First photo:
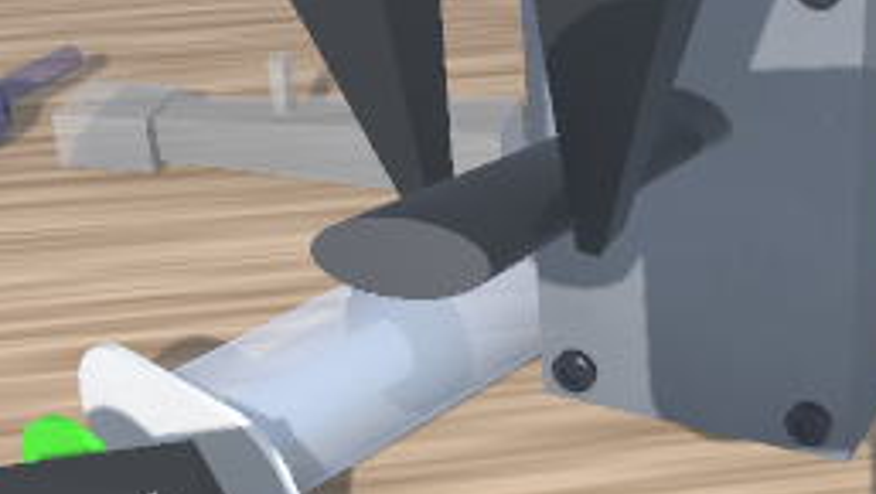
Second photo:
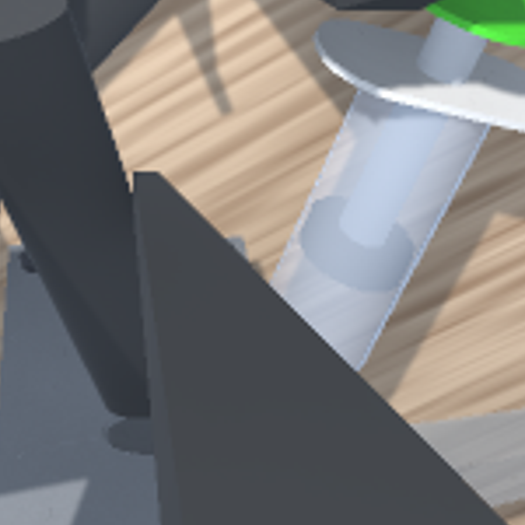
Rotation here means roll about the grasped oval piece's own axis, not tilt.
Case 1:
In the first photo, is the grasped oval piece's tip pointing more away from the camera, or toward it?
away
